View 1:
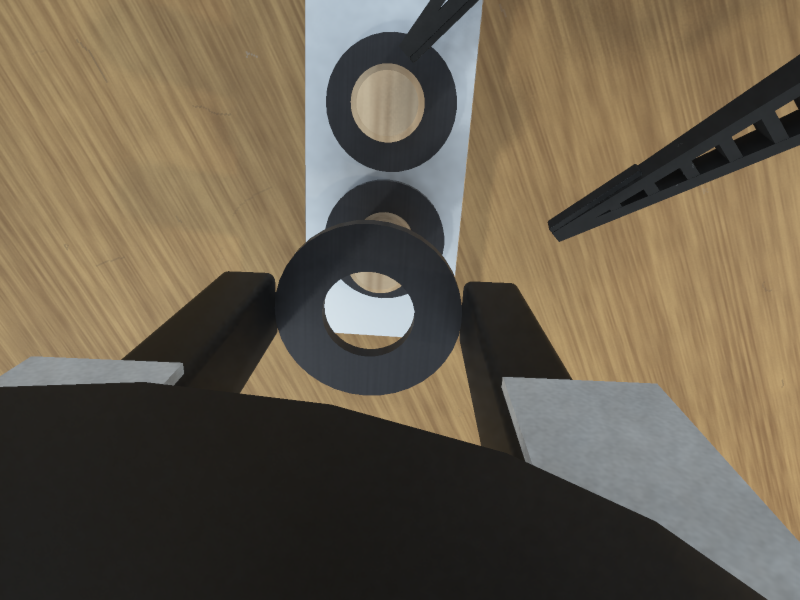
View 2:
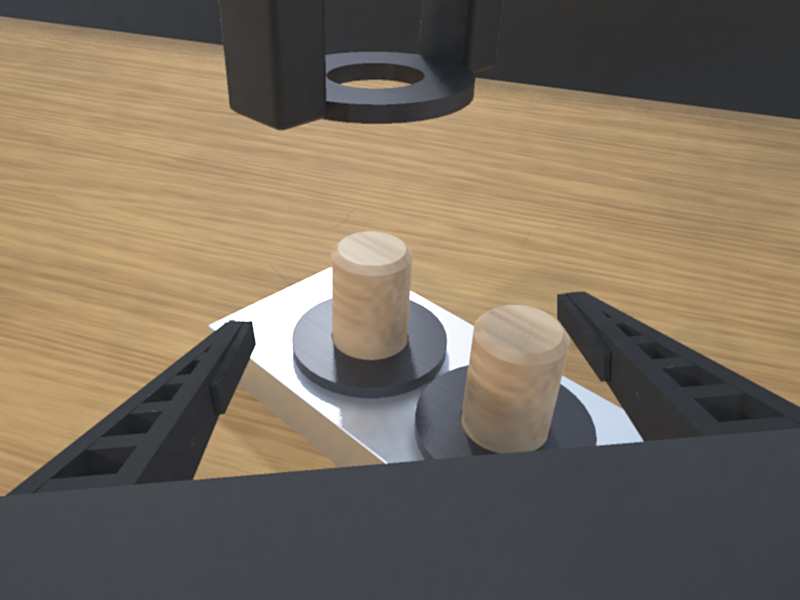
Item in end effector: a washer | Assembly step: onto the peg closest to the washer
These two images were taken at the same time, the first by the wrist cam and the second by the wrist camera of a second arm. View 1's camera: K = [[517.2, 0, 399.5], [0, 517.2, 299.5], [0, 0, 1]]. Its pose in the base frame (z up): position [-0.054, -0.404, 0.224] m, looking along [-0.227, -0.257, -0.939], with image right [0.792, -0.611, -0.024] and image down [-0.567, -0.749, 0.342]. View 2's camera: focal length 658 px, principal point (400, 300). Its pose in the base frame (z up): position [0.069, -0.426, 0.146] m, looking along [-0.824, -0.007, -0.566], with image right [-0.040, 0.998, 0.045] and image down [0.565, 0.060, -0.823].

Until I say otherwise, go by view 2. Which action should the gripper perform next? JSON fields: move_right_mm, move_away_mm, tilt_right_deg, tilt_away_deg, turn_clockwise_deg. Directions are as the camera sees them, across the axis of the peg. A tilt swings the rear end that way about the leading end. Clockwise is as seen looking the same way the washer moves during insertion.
{"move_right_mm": 0.1, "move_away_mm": 0.0, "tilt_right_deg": 2, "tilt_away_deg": -1, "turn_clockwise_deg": 0}
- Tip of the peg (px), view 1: (379, 263)
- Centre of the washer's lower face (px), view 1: (369, 308)
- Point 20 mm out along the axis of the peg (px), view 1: (375, 281)
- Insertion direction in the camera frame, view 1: [0.02, -0.34, 0.94]
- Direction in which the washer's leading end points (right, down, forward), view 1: [0.02, -0.38, 0.92]
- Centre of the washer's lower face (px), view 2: (375, 92)
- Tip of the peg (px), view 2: (372, 247)
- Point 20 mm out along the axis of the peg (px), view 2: (373, 182)
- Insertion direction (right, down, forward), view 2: [-0.05, 0.82, 0.57]
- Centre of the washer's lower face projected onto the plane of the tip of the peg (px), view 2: (372, 247)
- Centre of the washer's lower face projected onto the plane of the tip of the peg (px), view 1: (379, 263)
